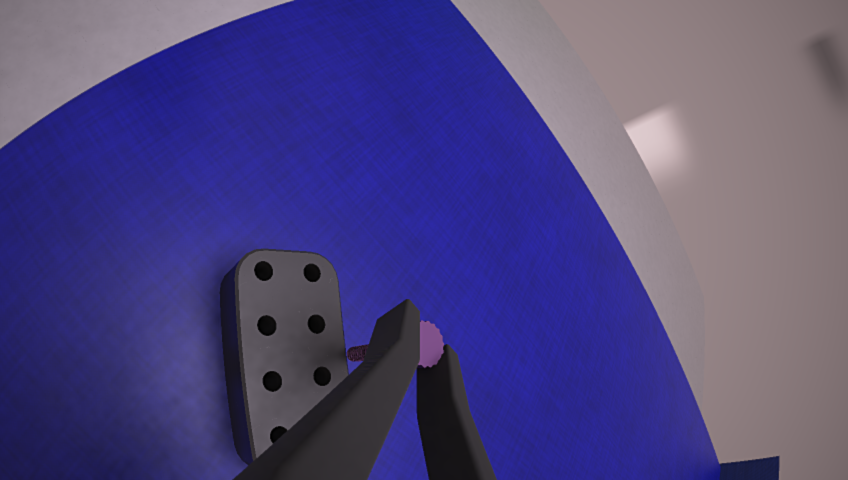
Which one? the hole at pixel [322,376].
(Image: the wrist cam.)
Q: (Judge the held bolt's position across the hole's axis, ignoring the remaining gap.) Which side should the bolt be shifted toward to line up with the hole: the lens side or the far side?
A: the lens side
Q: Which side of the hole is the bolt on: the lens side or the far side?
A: the far side
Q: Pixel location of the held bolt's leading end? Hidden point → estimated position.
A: [353, 354]
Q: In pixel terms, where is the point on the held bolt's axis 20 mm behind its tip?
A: [382, 350]
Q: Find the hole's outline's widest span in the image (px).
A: 20
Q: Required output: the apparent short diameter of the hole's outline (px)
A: 18
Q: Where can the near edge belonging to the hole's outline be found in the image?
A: [313, 376]
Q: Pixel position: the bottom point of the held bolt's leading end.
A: [353, 361]
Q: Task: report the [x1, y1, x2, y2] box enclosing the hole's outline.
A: [313, 366, 331, 386]
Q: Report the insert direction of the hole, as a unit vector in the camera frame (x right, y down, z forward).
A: [-0.64, 0.29, 0.71]
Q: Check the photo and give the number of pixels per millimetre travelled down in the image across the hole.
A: 2.6
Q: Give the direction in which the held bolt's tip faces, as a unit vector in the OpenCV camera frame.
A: [-0.64, 0.30, 0.71]
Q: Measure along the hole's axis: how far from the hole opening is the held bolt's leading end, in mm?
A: 4.0 mm
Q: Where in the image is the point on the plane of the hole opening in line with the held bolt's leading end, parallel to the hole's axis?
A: [348, 354]
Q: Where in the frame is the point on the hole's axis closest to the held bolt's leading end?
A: [326, 376]
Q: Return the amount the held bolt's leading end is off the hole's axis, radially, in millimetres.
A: 14.3
